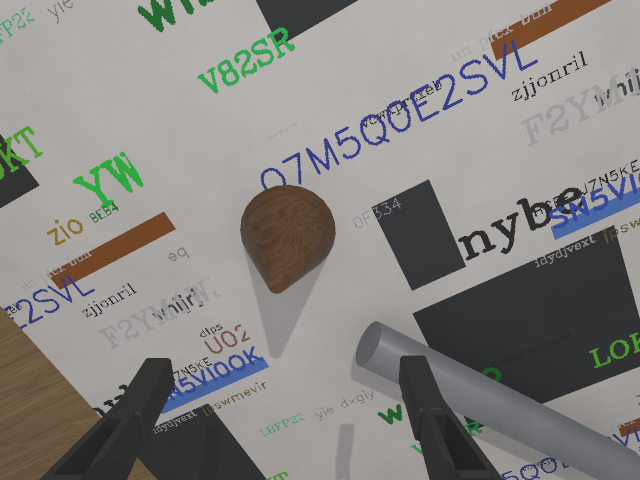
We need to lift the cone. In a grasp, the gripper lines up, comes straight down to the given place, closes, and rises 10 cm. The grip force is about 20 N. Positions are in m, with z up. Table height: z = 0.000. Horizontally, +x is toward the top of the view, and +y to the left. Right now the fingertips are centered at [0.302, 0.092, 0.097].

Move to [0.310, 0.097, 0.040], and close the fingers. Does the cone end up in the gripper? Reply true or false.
true

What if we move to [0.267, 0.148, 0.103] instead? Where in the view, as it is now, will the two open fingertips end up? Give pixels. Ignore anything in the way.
[4, 475] and [218, 472]

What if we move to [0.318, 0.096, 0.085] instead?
[165, 306] and [380, 304]
